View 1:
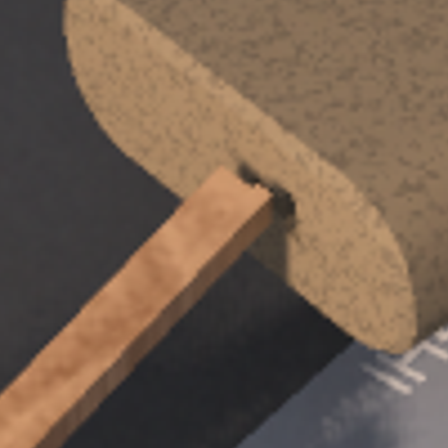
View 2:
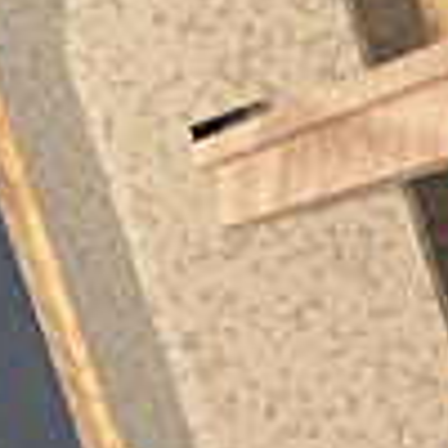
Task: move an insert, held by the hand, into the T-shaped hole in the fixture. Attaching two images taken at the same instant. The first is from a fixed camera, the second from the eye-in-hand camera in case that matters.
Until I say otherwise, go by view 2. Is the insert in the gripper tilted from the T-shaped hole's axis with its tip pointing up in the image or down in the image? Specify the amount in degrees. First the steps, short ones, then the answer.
Tip at [233, 185]
30 mm back along its center line: [374, 136]
If it were straight, that would be at [336, 216]
The difference has a component of 87.5 px up in the image
At about 12.78 px/mm, that's 87.5 / 12.78 = 6.8 mm
Its rear end leans asin(6.8 / 30) = 13° that way, so its tip points down in the image
So: down, 13°
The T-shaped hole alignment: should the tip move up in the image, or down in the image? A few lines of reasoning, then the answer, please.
Tip at [233, 185], T-shaped hole at [242, 152]
Gap along the axis ≈ 2.4 mm
Pushed straight in, it lands at [226, 183]
Its miss has a component of 34.3 px down in the image
Scale that way ≈ 10.95 px/mm
Offset = 34.3 / 10.95 = 3.1 mm
So: up
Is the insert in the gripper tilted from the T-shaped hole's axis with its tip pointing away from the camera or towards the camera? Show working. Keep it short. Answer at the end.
Tip at [233, 185]
30 mm back along its center line: [374, 136]
If it were straight, that would be at [336, 216]
The difference has a component of 17.6 px away from the camera
At about 12.08 px/mm, that's 17.6 / 12.08 = 1.5 mm
Its rear end leans asin(1.5 / 30) = 3° that way, so its tip points towards the camera
So: towards
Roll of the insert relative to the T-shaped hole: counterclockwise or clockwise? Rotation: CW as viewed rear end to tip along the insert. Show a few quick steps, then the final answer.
Across its tip, its midline runs from [230, 144] to [235, 227]
Matched to the T-shaped hole, that would run from [218, 146] to [248, 225]
So it's rolled about 19° clockwise
So: clockwise
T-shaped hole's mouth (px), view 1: [275, 203]
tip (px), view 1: [245, 189]
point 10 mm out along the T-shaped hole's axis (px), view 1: [209, 244]
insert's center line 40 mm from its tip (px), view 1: [21, 426]
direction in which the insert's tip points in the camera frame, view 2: [-0.51, 0.18, 0.84]
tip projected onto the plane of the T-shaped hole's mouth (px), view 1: [261, 179]
